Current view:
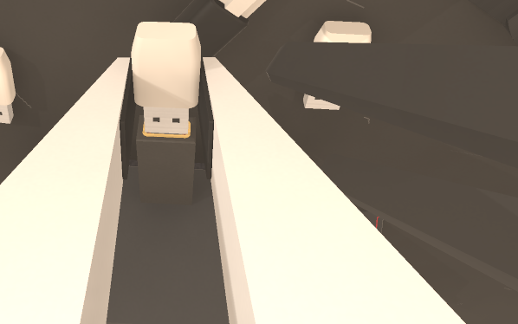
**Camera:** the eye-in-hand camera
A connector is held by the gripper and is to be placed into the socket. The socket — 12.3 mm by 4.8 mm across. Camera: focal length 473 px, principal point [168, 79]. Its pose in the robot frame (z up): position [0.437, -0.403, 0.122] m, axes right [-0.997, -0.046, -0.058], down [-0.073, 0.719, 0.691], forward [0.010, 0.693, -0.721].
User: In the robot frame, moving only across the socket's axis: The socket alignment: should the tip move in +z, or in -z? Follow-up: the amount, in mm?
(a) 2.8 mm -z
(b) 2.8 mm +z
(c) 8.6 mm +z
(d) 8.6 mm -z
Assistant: d
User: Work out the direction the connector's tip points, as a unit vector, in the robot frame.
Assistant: [-0.05, 1.00, 0.00]
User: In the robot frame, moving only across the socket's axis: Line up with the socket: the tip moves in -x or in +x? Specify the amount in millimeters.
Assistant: +x, 0.5 mm
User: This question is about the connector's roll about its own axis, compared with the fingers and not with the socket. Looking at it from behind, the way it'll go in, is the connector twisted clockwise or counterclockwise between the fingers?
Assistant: clockwise
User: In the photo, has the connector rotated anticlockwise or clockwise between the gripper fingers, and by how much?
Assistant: It has rotated 4° clockwise between the fingers.
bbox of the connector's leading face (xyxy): [144, 120, 188, 134]
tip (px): [166, 127]
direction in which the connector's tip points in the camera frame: [0.00, 0.72, 0.69]
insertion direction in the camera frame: [0.00, 0.72, 0.69]
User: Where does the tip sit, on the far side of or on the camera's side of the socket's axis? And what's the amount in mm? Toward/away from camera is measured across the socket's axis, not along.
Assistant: camera's side, 8.6 mm
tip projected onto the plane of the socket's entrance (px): [166, 150]
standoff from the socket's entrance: 10.4 mm
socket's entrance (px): [166, 128]
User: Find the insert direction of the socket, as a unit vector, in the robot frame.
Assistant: [-0.05, 1.00, 0.00]
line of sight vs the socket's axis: 40°
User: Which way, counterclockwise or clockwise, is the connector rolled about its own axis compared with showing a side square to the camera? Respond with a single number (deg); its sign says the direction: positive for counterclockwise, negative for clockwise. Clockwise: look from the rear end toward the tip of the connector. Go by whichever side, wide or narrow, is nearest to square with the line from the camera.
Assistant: -4
